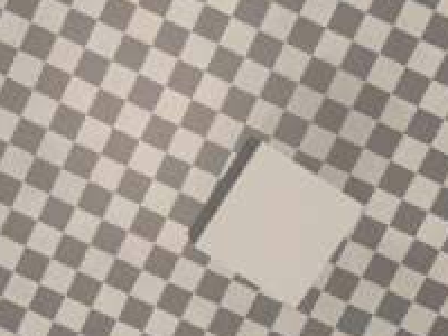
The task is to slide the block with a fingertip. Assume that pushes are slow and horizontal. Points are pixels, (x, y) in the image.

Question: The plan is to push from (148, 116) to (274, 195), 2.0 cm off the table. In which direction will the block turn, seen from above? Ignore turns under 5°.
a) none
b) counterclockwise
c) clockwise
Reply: c
